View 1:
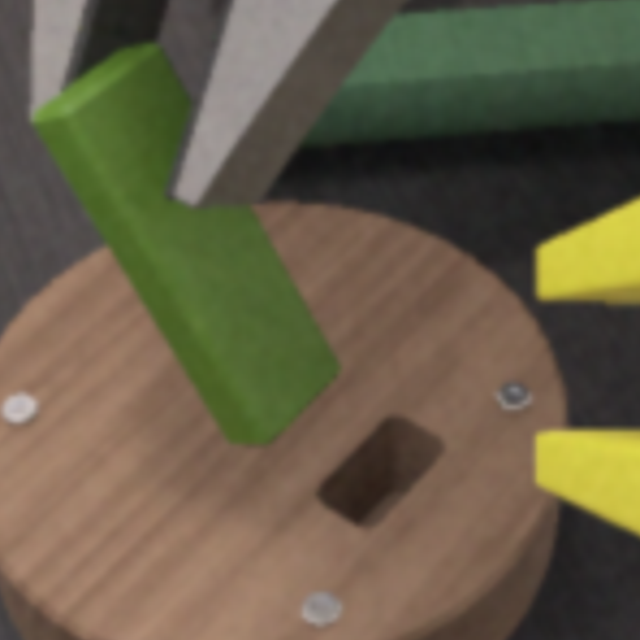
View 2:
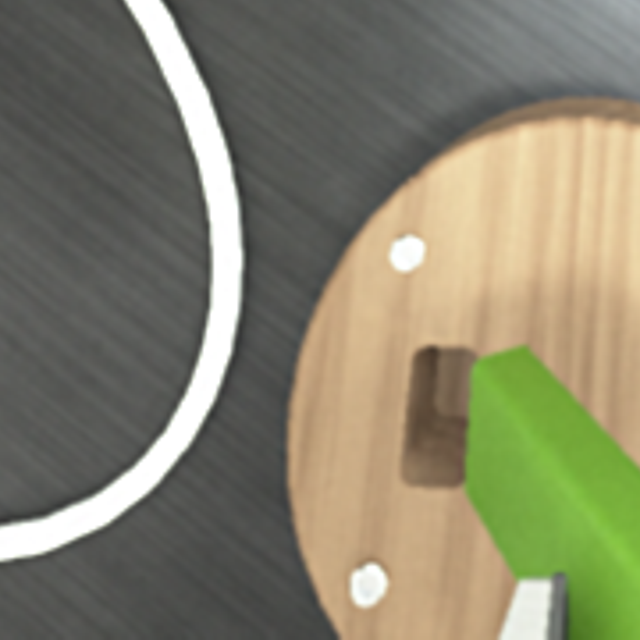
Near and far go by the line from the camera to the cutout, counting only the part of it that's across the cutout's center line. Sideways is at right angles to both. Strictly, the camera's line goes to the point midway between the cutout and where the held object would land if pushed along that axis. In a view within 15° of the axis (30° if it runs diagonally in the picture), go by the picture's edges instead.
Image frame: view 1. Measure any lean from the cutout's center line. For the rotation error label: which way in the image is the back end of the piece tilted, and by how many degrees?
Left, 24°
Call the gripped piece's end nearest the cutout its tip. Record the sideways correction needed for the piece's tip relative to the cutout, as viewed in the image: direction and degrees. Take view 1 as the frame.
Left, 24°
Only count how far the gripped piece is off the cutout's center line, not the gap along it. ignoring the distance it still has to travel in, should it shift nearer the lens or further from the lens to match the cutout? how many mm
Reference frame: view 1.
nearer the lens, 1.7 mm
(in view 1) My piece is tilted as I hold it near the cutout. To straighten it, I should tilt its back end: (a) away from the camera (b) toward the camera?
b
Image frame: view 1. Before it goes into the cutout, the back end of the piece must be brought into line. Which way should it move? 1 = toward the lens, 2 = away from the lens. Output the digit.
1
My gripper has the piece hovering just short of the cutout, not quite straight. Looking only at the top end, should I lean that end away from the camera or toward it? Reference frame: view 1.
Toward the camera.
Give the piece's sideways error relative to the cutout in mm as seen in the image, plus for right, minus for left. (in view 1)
-11.9 mm
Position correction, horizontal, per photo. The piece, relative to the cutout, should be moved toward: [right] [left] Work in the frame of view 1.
Right
